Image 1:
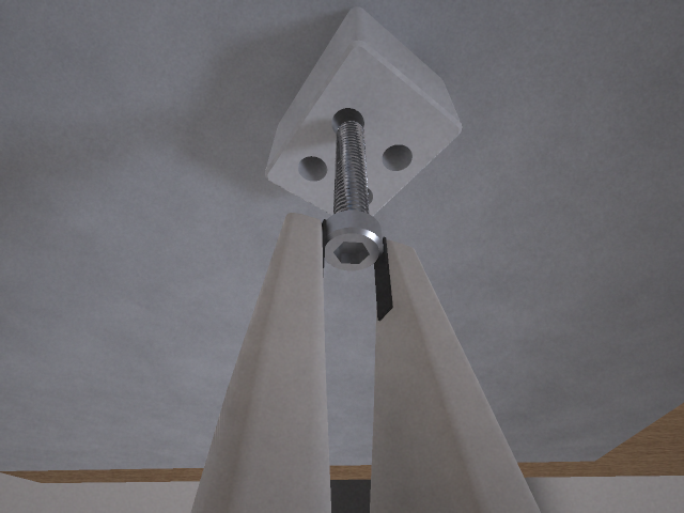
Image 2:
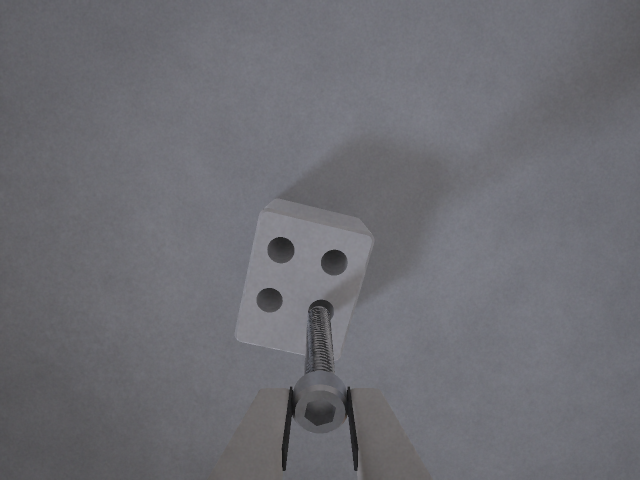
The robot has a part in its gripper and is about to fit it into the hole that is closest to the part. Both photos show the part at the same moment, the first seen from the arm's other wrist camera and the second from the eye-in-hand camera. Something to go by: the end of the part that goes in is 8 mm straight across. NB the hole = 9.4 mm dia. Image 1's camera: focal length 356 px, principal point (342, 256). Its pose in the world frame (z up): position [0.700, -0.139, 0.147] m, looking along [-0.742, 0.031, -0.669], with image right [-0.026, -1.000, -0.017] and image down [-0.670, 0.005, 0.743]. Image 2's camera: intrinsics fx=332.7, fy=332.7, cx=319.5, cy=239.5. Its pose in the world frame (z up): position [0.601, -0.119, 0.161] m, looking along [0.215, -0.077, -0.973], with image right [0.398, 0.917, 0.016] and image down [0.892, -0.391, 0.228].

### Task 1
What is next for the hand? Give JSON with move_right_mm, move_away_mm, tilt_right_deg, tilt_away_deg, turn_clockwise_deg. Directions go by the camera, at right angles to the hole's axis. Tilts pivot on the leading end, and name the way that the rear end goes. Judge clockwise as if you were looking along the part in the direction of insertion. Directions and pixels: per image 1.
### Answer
{"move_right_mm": -0.7, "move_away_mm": -0.7, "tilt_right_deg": 0, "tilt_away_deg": 0, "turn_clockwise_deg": 0}
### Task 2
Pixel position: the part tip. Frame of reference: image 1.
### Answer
(350, 133)
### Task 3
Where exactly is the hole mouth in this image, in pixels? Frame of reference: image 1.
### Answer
(347, 123)
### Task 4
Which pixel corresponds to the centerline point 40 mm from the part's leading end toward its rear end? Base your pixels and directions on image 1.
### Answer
(351, 233)
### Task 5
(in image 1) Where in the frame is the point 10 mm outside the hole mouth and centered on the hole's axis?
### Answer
(347, 142)
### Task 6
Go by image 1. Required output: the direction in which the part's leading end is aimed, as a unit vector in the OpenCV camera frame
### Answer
[0.01, -0.74, 0.67]
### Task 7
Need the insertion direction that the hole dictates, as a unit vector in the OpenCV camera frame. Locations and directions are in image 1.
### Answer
[0.02, -0.74, 0.67]
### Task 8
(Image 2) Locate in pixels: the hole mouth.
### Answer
(321, 311)
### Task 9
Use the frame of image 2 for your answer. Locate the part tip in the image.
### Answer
(318, 316)
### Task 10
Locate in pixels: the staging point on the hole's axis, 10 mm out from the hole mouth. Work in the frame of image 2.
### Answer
(321, 325)
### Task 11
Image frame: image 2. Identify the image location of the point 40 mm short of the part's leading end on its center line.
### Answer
(319, 394)
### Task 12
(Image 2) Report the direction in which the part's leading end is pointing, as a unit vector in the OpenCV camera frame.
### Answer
[-0.01, -0.23, 0.97]
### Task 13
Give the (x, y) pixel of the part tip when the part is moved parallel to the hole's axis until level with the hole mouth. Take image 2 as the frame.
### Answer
(318, 310)
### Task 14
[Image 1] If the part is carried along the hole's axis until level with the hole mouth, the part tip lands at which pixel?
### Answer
(350, 126)
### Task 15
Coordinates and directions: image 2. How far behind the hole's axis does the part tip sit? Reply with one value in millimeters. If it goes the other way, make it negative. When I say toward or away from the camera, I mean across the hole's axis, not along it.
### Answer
-0.4
